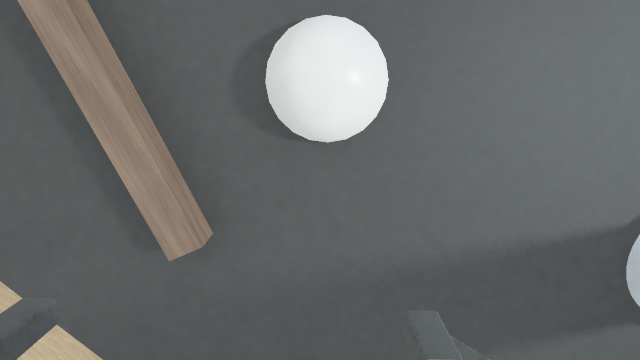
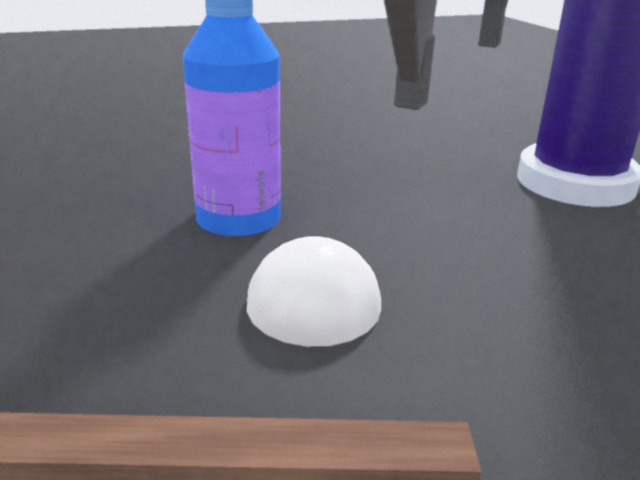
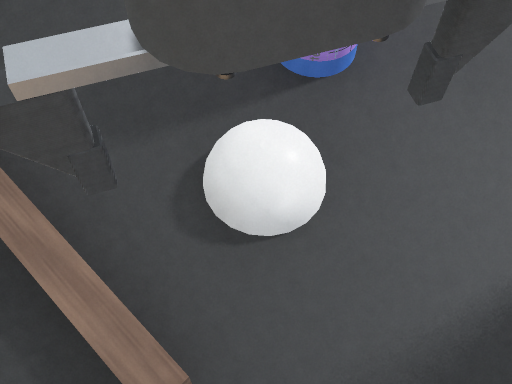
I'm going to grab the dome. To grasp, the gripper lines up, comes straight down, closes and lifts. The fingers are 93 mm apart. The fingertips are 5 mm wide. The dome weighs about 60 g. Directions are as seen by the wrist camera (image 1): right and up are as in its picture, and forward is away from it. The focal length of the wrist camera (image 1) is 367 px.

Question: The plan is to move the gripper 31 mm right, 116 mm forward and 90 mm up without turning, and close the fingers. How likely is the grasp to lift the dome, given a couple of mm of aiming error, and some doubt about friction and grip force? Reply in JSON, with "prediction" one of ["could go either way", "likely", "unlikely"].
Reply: {"prediction": "likely"}
